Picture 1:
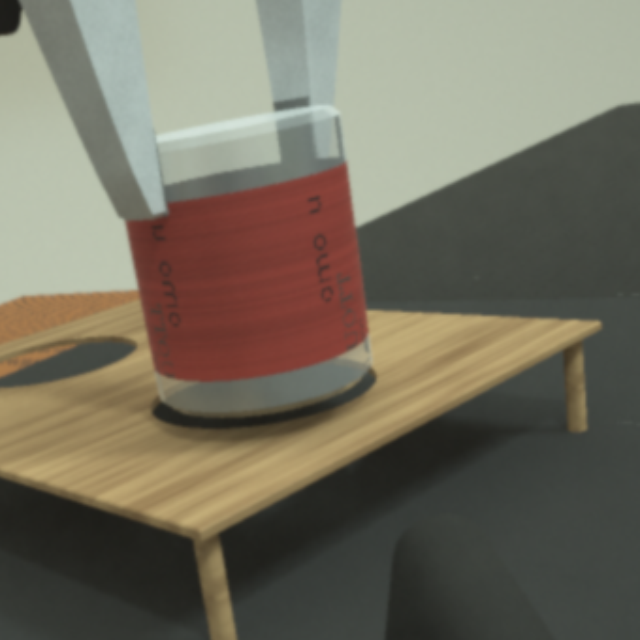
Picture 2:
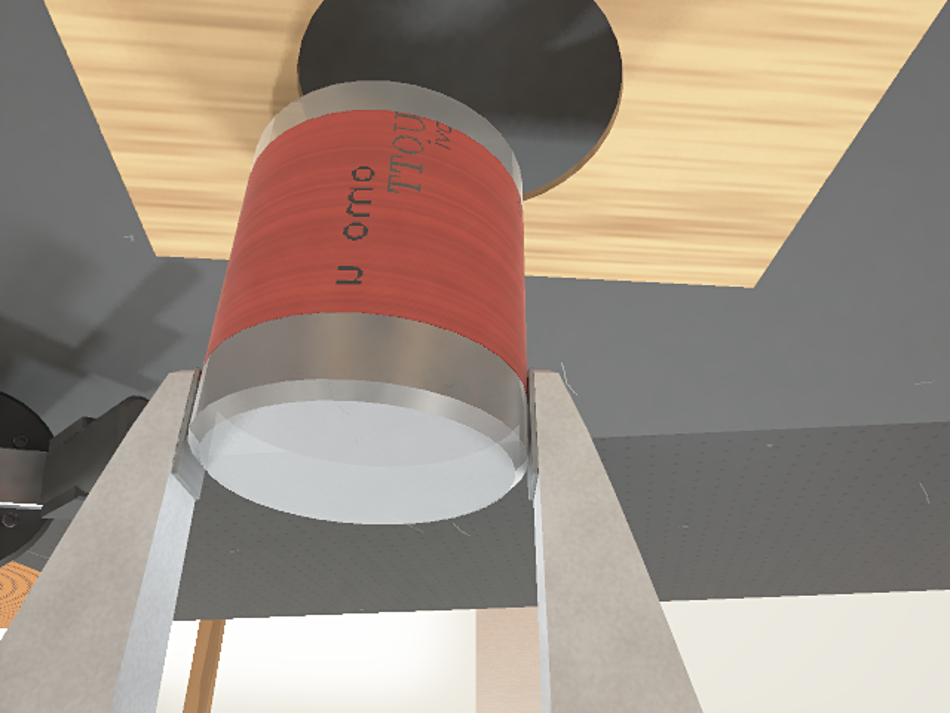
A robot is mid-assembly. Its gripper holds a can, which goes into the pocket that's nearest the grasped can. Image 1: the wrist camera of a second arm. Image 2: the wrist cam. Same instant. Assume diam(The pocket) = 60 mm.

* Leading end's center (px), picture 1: (265, 382)
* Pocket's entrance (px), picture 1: (261, 389)
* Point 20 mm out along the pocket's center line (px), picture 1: (250, 316)
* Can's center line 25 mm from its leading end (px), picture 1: (248, 282)
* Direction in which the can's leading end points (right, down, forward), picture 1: [0.19, 0.94, 0.30]
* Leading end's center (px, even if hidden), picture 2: (390, 183)
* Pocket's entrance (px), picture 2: (460, 100)
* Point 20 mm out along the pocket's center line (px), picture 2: (459, 178)
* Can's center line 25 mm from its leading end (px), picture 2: (380, 285)
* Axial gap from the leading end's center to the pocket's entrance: 7 mm
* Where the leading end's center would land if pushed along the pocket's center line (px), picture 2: (393, 157)
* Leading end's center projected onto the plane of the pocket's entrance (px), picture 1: (269, 411)
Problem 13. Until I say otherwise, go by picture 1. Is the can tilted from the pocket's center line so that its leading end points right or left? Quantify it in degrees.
1° right
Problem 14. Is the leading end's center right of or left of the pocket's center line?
Right
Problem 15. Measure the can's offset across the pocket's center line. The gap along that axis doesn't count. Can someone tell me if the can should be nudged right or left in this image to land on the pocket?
It should be nudged left.
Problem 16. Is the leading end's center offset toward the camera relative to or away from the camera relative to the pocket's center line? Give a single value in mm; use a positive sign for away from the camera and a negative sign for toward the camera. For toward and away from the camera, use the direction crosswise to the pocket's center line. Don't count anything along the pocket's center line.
-20
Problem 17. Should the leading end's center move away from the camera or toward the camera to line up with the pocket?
Away
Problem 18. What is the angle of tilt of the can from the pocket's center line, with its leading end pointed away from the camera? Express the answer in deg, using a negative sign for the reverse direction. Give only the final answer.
1
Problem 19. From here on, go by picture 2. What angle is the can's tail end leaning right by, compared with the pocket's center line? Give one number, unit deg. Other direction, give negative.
-1
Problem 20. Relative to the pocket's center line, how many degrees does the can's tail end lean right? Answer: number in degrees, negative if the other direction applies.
-1
